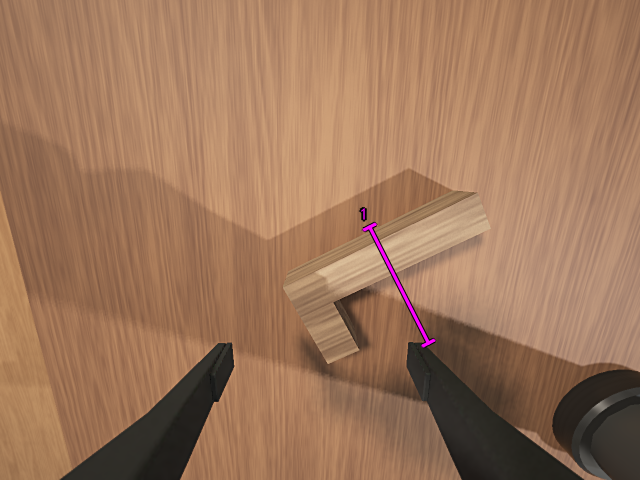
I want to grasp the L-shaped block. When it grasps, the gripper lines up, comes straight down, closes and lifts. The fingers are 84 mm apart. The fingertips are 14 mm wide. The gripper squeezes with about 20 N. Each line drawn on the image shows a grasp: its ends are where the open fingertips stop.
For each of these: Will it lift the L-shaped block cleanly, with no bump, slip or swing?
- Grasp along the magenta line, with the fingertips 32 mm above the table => No.
